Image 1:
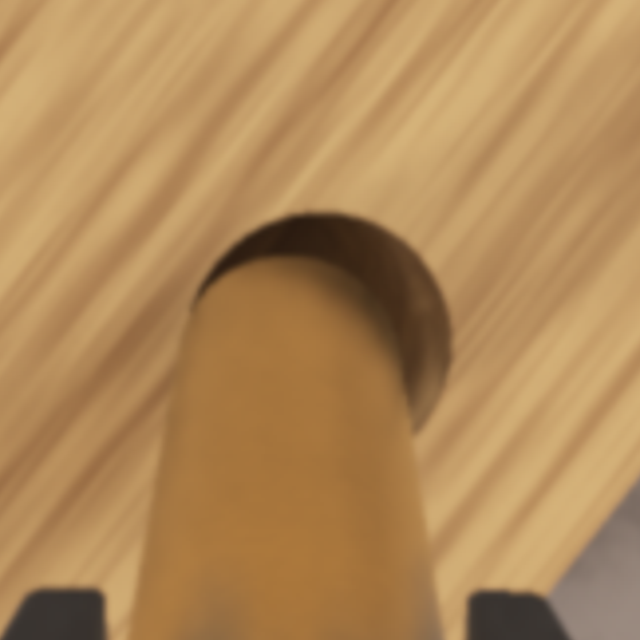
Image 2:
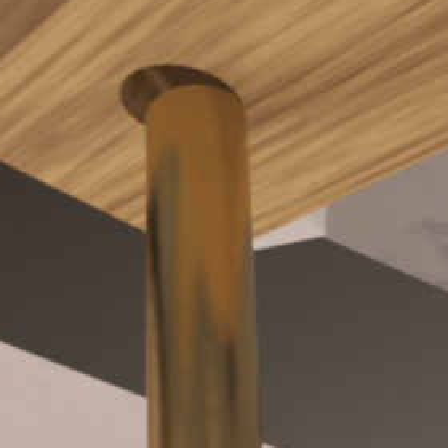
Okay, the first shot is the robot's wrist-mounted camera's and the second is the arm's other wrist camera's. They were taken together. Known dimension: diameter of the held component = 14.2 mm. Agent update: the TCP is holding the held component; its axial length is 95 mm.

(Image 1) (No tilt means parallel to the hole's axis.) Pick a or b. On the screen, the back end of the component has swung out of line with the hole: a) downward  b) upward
a
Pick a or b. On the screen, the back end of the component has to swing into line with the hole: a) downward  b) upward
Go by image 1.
b
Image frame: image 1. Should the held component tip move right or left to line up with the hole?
Right
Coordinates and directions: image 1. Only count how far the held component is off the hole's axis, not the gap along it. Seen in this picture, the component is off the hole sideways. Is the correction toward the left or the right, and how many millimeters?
Toward the right, 2.5 mm
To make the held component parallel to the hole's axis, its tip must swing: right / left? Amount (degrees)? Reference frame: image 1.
Left, 9°
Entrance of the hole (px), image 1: (319, 346)
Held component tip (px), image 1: (288, 366)
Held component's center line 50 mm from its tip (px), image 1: (286, 600)
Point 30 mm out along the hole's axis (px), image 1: (412, 412)
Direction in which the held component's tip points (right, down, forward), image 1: [-0.01, -0.25, 0.97]
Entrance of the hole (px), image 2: (181, 103)
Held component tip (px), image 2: (196, 119)
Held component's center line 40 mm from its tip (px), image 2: (202, 377)
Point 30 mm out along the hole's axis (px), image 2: (149, 297)
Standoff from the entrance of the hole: 0.28 cm
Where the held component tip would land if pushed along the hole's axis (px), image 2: (199, 102)
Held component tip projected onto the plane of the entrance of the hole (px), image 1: (281, 360)
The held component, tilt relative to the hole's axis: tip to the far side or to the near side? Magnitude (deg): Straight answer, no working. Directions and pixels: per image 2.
Far side, 7°
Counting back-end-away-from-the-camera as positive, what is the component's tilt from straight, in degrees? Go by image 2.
-7 degrees
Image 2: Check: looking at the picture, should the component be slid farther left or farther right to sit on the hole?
Farther left
